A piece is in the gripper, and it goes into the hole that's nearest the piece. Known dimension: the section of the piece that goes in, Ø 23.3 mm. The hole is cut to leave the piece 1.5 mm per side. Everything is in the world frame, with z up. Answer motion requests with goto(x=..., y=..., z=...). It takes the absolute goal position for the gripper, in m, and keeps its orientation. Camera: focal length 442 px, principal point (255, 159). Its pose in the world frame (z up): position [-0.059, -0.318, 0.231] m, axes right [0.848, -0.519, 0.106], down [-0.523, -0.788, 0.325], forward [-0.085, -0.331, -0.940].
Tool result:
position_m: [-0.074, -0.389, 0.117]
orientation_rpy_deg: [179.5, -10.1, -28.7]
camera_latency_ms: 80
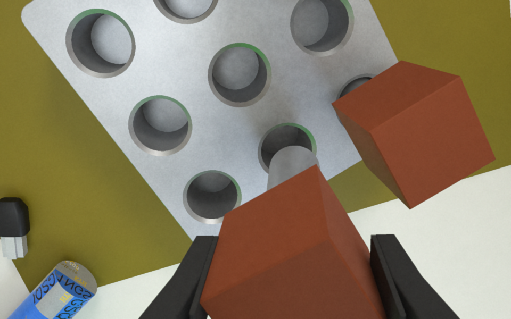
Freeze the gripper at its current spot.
goto(x=-0.074, y=-0.389, z=0.117)
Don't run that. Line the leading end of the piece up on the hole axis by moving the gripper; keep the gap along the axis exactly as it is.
goto(x=-0.073, y=-0.387, z=0.117)
